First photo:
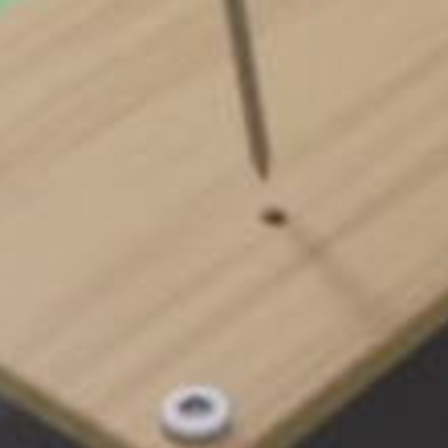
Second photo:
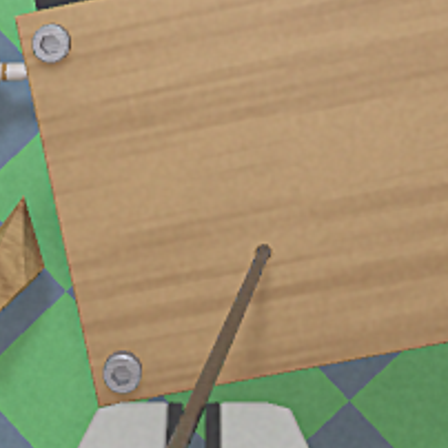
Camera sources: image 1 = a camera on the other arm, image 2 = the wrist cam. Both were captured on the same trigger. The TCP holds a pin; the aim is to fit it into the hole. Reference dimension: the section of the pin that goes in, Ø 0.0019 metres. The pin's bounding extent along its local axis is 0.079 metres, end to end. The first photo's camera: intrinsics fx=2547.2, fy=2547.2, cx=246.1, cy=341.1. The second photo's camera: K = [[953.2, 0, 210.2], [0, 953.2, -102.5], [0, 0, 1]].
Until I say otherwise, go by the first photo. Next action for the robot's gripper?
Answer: Tilt the pin's back end 7 degrees to the right and 3 degrees away from the viewer, pivoting on its leading end. Shift the pin 0.9 mm to the right and 2.2 mm toward the viewer. Then push it straight in.
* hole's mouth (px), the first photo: (274,215)
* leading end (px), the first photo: (265,183)
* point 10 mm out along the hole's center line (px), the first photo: (273,130)
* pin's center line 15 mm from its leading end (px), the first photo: (243,58)
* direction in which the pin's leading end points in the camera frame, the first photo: [0.13, 0.72, 0.69]
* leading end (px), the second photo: (266,245)
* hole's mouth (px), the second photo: (263,254)
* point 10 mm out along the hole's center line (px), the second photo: (262,278)
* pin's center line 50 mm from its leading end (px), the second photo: (200,394)
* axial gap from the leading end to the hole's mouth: 2.3 mm
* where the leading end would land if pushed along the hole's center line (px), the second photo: (267,240)
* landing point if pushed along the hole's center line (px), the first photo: (265,201)
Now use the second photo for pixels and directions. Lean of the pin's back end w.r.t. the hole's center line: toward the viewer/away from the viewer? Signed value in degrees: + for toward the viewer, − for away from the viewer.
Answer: 1
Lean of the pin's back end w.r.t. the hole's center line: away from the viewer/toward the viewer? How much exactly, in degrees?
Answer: toward, 1 degree
